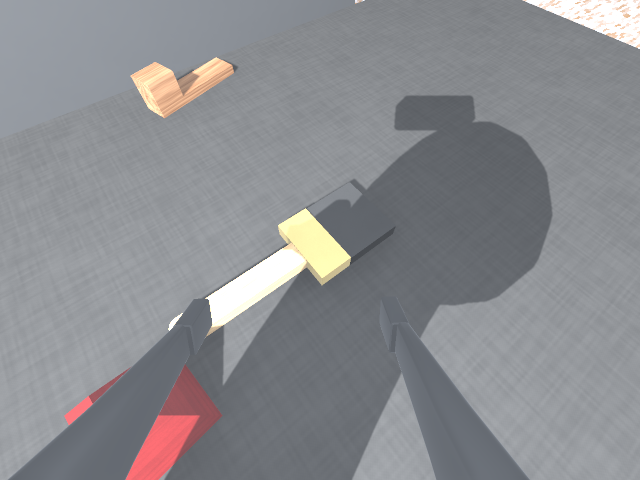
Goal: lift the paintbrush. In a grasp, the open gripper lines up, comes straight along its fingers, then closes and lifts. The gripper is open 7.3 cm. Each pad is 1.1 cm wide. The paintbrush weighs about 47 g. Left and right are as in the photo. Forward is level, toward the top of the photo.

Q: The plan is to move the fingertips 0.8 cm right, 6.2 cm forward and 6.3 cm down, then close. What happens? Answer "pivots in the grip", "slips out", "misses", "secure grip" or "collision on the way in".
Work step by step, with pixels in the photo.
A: Open fingertips: (265, 252) and (367, 251)
Their height above the table: 1.2 cm
Way in: a finger hits the paintbrush at (260, 266).
Answer: collision on the way in

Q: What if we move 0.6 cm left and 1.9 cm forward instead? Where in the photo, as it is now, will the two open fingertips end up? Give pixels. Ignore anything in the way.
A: (206, 271) and (363, 269)

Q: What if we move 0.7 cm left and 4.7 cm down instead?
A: (224, 336) and (353, 334)
